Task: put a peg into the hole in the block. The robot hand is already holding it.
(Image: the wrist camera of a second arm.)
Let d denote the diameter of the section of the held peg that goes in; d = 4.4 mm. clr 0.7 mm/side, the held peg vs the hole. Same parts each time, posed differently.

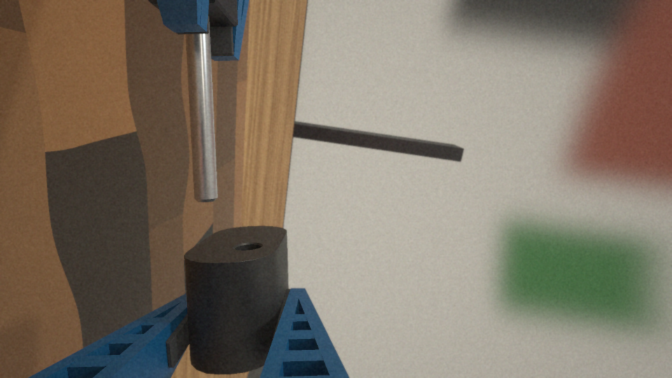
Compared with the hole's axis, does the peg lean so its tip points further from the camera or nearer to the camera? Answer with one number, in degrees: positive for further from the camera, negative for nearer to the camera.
0.0

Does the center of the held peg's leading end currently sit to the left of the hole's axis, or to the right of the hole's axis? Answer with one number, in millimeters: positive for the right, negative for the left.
-8.0

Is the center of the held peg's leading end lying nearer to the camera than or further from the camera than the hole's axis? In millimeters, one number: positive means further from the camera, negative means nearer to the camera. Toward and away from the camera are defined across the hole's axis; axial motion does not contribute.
-3.1

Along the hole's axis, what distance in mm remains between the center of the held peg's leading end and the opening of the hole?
10.9 mm

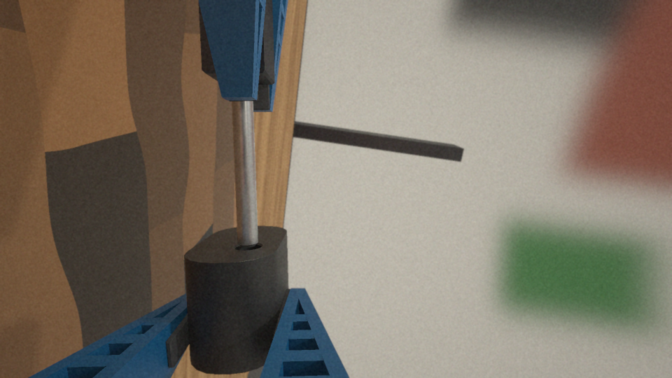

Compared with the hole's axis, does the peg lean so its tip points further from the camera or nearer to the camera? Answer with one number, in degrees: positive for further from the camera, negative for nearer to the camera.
0.0

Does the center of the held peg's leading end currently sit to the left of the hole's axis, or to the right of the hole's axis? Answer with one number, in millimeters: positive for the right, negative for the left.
0.0

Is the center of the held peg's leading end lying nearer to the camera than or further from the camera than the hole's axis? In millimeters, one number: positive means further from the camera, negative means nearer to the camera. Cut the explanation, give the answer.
0.0

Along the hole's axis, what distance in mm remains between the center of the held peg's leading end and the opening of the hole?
0.1 mm

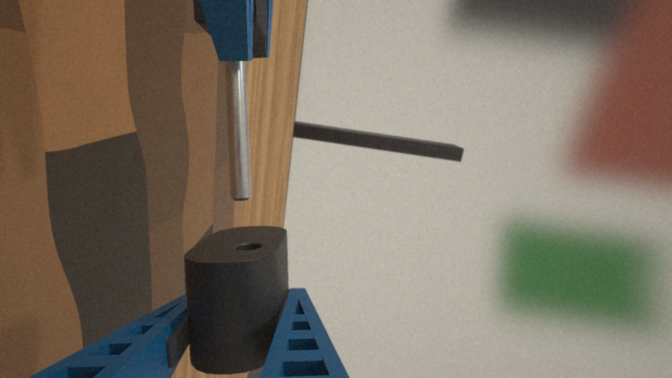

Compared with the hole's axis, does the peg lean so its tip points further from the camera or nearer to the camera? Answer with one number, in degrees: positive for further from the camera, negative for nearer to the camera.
0.0

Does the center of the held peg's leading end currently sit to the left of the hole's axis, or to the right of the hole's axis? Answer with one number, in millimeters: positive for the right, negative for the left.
-1.1

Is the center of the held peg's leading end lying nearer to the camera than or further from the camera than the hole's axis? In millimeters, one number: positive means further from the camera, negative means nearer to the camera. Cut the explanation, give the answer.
2.0

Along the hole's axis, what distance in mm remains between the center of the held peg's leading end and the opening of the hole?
10.1 mm

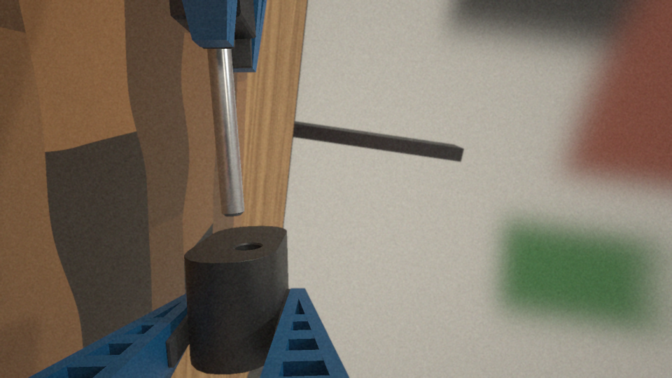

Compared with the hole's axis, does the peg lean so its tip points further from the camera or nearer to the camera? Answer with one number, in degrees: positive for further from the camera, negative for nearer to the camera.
-0.9

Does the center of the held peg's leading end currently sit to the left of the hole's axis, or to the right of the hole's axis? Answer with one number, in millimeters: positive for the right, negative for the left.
-2.7

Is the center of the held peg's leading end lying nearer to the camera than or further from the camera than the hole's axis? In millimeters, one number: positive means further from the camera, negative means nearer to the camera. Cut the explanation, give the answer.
-5.8

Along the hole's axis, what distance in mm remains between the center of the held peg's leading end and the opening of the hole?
8.1 mm

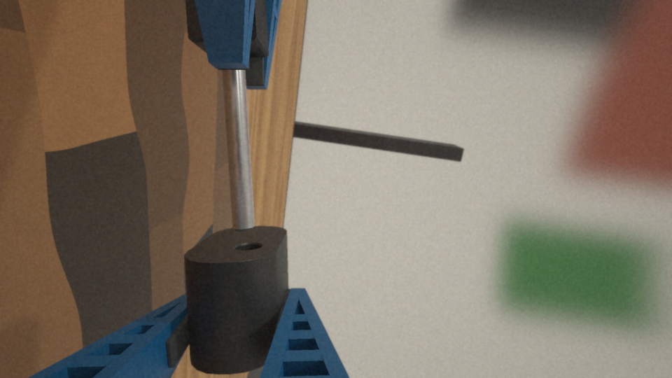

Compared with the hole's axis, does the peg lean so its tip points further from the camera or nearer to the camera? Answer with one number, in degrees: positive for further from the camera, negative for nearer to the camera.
0.5

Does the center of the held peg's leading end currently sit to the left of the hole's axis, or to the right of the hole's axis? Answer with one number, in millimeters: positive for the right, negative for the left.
-0.7

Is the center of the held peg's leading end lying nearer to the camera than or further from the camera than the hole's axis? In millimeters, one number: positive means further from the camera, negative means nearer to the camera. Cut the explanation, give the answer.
-4.4

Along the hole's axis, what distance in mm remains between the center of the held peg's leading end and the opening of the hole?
4.7 mm

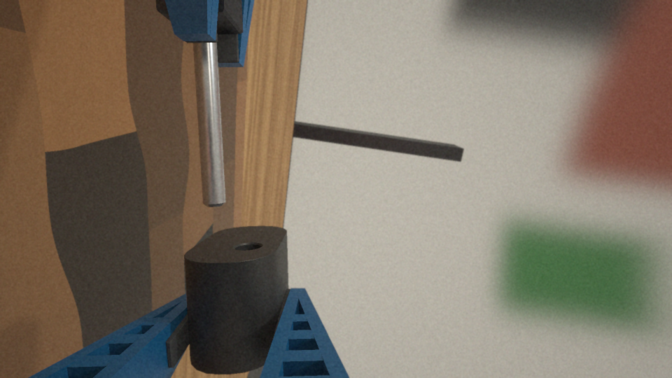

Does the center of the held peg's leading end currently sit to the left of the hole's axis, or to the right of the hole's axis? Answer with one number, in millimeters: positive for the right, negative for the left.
-6.5

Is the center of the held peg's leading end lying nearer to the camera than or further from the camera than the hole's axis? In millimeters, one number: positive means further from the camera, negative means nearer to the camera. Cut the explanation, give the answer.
-2.4

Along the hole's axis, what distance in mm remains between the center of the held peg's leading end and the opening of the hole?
9.8 mm
